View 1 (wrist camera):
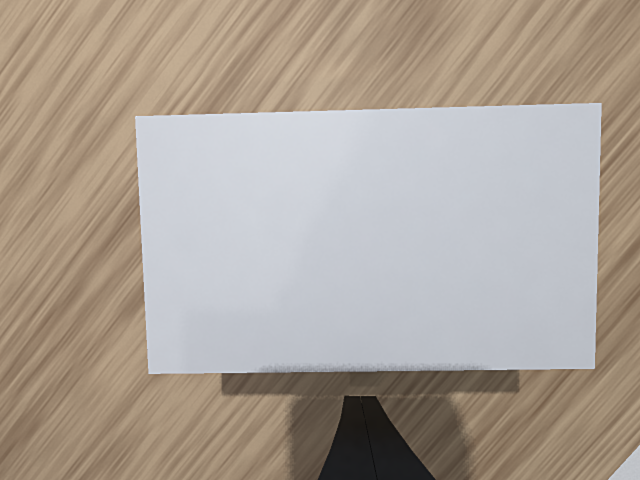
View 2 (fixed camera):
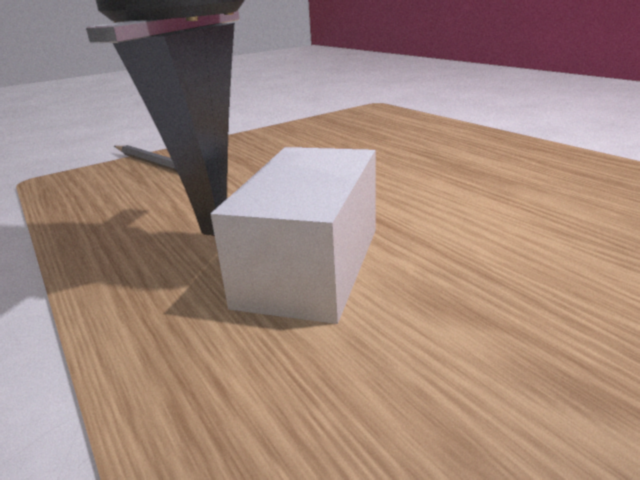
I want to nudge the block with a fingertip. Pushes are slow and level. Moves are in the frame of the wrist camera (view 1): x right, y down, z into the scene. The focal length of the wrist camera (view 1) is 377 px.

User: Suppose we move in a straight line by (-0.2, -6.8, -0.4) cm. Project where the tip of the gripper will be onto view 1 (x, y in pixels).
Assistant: (353, 195)

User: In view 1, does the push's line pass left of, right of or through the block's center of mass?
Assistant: Through it

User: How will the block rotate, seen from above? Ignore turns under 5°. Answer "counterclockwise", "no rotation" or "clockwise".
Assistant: no rotation
